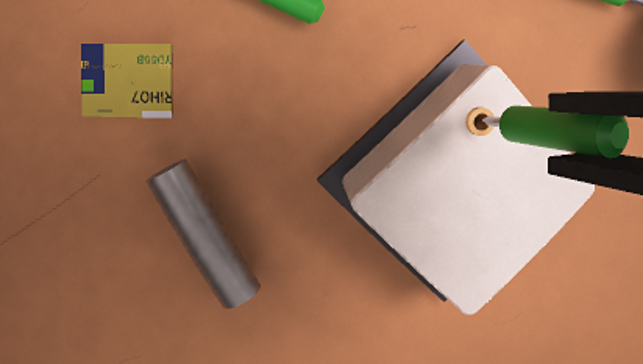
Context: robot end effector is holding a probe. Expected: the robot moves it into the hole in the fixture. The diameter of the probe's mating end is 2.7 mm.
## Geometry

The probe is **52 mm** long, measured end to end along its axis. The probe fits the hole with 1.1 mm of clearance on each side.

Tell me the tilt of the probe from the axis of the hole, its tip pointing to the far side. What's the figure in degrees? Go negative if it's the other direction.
-8

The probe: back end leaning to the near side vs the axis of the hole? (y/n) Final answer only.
no

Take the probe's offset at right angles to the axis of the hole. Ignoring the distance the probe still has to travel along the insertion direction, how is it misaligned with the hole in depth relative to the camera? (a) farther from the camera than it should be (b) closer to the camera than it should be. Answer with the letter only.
b

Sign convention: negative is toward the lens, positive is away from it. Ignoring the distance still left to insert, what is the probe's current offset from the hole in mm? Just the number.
-2

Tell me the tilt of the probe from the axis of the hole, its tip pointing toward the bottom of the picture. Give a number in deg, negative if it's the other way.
6

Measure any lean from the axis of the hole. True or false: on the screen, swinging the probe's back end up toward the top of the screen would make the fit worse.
True

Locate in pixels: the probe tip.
(482, 119)

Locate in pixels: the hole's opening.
(481, 122)

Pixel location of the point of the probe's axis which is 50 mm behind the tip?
(612, 134)

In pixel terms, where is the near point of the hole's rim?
(474, 119)

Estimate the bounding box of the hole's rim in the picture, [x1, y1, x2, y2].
[473, 113, 490, 130]

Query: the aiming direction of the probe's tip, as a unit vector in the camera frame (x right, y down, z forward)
[-0.32, 0.05, 0.95]

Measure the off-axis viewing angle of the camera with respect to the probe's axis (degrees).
31 deg

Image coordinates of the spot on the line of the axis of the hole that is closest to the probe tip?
(488, 124)

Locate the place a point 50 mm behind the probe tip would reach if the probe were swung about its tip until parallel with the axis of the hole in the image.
(576, 150)

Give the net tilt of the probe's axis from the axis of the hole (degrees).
10 deg

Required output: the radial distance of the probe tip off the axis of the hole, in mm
2 mm
